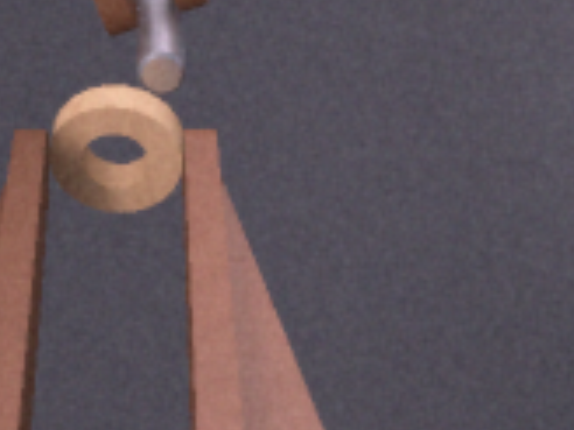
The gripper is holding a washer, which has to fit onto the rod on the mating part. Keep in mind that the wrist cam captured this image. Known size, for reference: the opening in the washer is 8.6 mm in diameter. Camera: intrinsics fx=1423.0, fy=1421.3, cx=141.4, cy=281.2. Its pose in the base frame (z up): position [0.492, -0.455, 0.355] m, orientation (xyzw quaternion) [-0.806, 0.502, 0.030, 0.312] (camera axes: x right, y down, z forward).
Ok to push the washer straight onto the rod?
Not yet. Tilt the washer's tail end 4.5 degrees to the right and 8.2 degrees nearer to the camera, pivoting on its leading end. Move the washer 5 mm to the right and 8 mm nearer to the camera. Then slide it straight on.
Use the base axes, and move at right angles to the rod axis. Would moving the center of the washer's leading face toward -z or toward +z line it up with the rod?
+z
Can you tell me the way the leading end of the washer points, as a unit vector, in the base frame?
[0.80, 0.53, -0.29]
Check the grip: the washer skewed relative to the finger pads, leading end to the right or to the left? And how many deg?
right, 4.5 degrees
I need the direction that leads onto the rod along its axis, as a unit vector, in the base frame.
[0.69, 0.61, -0.38]
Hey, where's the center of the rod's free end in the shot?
(161, 75)
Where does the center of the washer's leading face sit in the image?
(118, 138)
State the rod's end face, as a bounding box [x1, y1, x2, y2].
[142, 57, 181, 92]
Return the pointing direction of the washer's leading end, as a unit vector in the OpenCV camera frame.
[0.08, -0.69, 0.72]
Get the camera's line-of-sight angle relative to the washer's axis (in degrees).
38.0 degrees
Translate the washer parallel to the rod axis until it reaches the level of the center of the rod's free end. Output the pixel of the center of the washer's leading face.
(119, 128)
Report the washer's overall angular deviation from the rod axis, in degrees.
9.3 degrees
